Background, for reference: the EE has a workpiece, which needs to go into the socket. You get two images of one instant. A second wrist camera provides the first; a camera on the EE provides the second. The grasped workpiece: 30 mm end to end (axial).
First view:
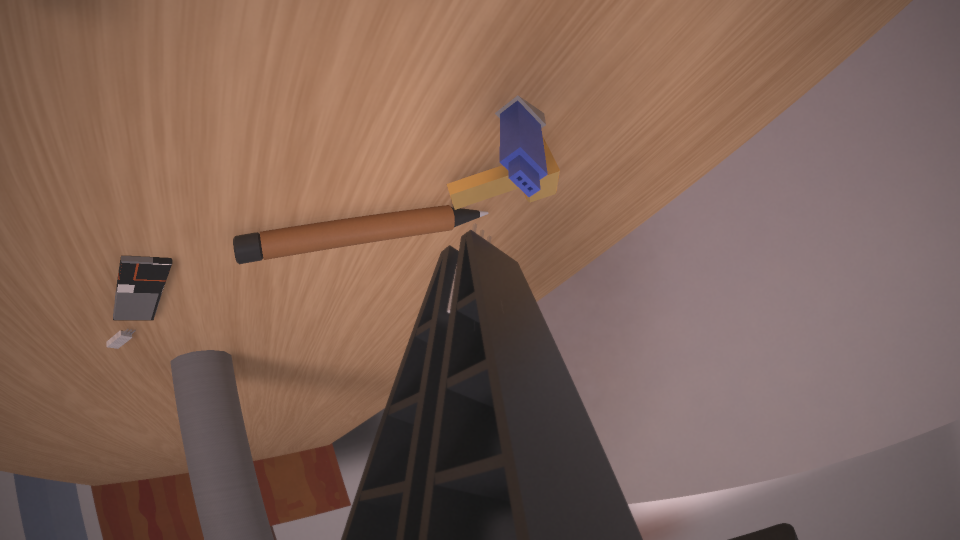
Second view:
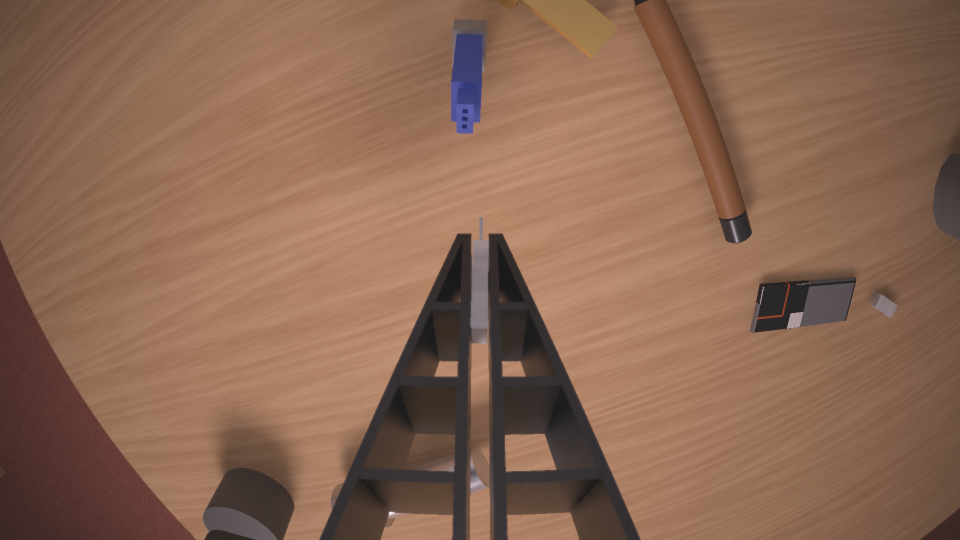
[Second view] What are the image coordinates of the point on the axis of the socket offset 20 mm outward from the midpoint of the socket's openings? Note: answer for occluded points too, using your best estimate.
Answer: (462,165)

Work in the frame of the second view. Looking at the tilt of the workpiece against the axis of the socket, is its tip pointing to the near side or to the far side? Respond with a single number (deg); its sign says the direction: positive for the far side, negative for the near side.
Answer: -5

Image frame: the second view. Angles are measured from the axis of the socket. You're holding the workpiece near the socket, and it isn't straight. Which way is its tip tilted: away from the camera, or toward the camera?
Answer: toward

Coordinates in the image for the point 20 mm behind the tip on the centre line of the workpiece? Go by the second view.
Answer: (479,295)

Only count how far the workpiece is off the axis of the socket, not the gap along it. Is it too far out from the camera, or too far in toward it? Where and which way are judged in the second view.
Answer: Too far out from the camera, 12.0 mm.

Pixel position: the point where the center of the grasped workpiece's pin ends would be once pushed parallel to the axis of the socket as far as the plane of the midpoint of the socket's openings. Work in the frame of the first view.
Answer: (485,168)

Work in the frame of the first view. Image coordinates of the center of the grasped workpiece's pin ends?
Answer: (482,230)

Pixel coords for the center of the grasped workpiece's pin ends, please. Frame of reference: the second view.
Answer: (481,224)

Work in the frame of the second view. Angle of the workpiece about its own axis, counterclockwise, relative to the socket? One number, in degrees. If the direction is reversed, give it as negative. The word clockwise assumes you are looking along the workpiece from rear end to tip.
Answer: 2

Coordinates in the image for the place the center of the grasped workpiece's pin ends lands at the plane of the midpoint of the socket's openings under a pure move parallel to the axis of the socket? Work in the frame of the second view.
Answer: (481,153)

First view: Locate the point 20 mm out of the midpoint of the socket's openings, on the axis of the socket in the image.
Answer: (527,226)

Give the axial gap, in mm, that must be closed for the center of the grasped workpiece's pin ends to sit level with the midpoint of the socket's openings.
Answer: 28.4 mm

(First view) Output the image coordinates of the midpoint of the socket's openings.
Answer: (524,183)

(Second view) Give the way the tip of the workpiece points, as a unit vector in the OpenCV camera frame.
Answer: [0.02, -0.85, 0.53]

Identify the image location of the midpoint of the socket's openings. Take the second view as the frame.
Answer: (464,119)
